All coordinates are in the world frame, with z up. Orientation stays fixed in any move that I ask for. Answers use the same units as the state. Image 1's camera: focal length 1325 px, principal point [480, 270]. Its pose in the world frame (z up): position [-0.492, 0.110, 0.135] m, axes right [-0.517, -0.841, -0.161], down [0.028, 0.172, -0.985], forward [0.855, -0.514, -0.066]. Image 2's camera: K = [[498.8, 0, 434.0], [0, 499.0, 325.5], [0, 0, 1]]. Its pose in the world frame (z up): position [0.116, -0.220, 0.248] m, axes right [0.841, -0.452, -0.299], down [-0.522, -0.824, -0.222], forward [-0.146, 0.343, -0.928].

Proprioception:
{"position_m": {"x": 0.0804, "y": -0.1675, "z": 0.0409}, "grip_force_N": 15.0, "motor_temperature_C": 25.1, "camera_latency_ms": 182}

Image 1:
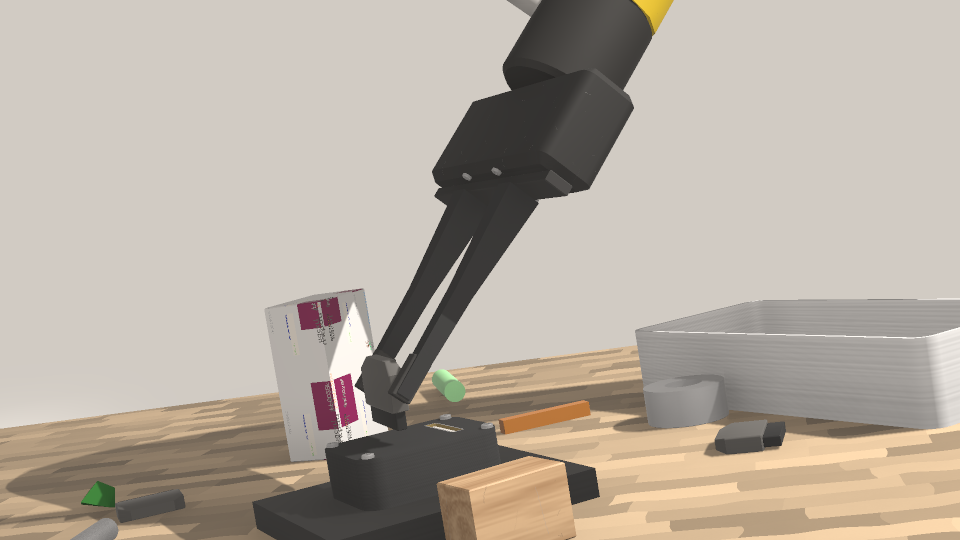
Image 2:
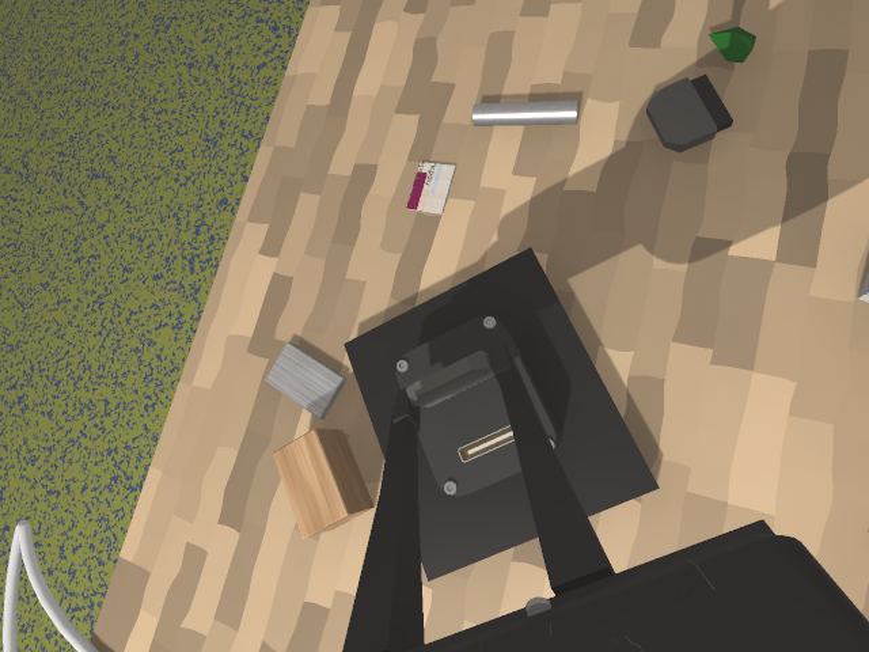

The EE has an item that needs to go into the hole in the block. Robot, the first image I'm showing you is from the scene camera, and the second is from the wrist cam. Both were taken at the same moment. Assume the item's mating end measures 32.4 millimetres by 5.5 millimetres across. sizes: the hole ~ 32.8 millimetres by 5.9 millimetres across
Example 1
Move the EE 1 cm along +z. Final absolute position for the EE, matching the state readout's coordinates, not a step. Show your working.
Now at {"x": 0.0804, "y": -0.1675, "z": 0.0409}
Move by {"x": 0.0000, "y": 0.0000, "z": 0.0100}
x: 0.0804 + 0.0000 = 0.0804
y: -0.1675 + 0.0000 = -0.1675
z: 0.0409 + 0.0100 = 0.0509
Answer: {"x": 0.0804, "y": -0.1675, "z": 0.0509}
